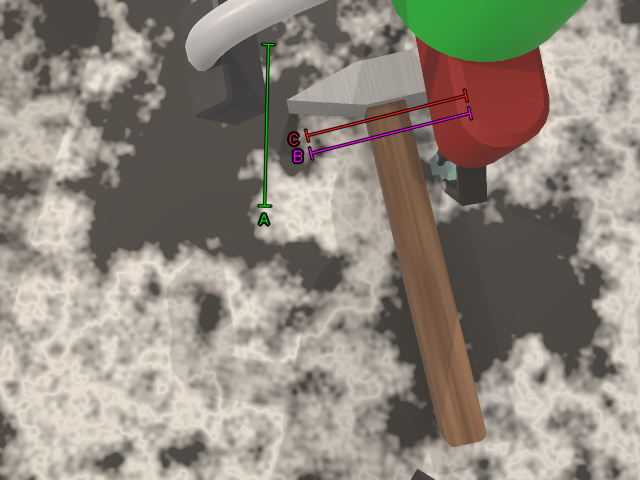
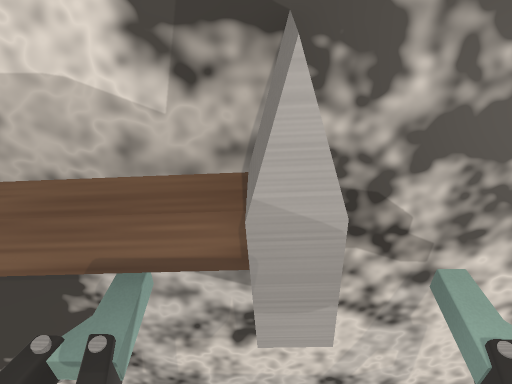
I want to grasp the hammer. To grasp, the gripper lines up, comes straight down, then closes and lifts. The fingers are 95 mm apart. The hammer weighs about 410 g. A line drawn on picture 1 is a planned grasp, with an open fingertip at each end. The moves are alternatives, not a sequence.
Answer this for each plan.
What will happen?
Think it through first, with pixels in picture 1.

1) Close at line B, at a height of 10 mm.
Open fingertips: [310, 153] and [469, 113]
Way in: clear.
The fingers overlap it by 8 mm from their tips.
Width at the pads: 22 mm
Once gripped, the pads press on it head-on.
Weight: about 410 g
Center of mass: [389, 106], 15 mm horizontally from the middle of where it's gripped
The pads can hold that.
Answer: It's held firmly, and lifts cleanly.

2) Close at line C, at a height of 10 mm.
Open fingertips: [307, 135] and [465, 95]
Way in: clear.
The fingers overlap it by 14 mm from their tips.
Width at the pads: 52 mm
Once gripped, the pads press on it head-on.
Weight: about 410 g
Center of mass: [389, 106], 12 mm horizontally from the middle of where it's gripped
The pads can hold that.
Answer: It's held firmly, and lifts cleanly.
